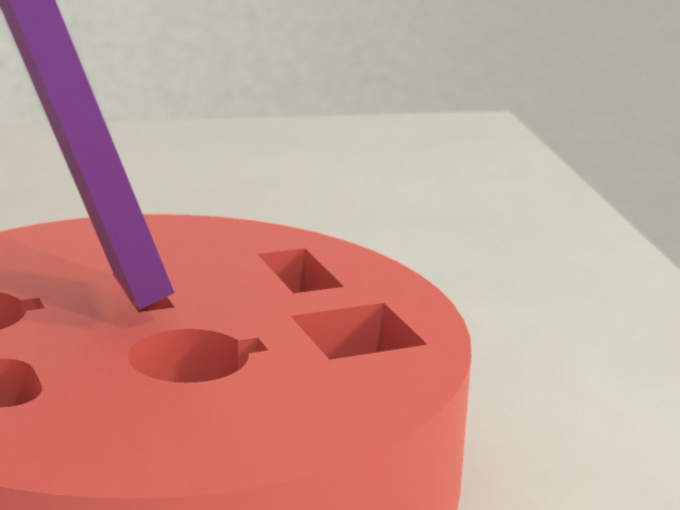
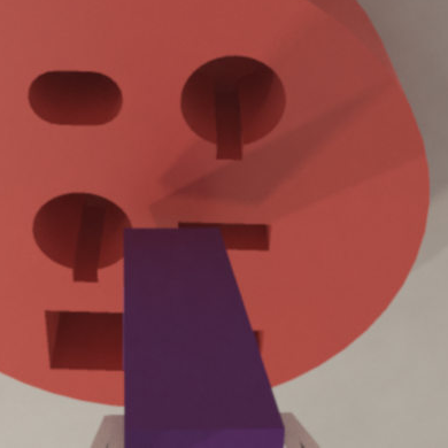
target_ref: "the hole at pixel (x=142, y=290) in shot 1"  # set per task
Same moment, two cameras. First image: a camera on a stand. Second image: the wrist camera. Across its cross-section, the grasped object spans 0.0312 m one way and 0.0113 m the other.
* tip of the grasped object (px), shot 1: (143, 284)
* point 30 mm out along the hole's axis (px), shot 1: (141, 200)
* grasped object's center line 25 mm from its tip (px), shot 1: (113, 212)
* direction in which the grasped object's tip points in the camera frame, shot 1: [0.30, 0.86, 0.42]
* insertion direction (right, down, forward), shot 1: [-0.04, 0.92, 0.38]
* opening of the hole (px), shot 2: (224, 236)
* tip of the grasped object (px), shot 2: (171, 244)
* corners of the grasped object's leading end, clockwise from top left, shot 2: (123, 228), (219, 227), (218, 260), (123, 260)
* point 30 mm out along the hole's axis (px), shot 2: (227, 299)
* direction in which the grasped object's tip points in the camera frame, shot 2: [-0.04, -0.24, 0.97]
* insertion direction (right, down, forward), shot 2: [0.03, -0.55, 0.84]
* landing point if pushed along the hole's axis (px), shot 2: (171, 224)
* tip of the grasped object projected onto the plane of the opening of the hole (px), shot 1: (144, 314)

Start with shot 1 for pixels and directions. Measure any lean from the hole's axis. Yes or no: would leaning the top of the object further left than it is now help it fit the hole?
no

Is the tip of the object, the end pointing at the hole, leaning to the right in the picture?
Yes

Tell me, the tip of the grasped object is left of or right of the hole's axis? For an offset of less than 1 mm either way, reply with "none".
none

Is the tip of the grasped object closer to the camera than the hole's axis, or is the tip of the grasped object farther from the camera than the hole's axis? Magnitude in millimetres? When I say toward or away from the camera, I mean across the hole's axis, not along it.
18.5 mm closer

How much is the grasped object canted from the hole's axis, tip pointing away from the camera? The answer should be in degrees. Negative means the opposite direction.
1

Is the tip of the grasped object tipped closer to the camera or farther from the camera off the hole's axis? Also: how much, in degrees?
1 deg farther

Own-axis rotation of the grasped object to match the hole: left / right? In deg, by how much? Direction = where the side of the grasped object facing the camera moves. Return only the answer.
0 deg

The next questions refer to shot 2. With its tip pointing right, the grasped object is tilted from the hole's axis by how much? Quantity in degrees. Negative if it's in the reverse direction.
-5

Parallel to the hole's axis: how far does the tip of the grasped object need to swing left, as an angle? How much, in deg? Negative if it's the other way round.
-5
